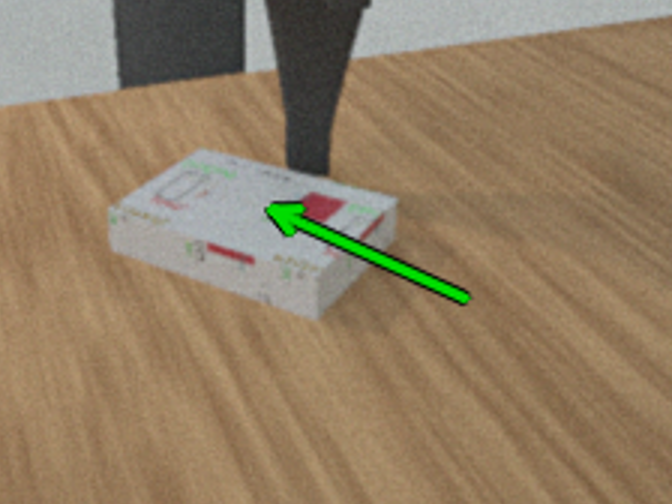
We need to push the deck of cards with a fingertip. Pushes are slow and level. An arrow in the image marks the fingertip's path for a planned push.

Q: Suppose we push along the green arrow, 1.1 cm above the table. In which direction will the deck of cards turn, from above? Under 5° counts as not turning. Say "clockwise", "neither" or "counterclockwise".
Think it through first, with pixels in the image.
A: The push goes from (464, 298) to (273, 210).
In the image, it goes mostly left.
The center of mass is at (251, 224). Projected to the push's height, it's at (251, 218).
The push's line passes above the center of mass.
Pushing left, above the center of mass, turns it counterclockwise.
Answer: counterclockwise
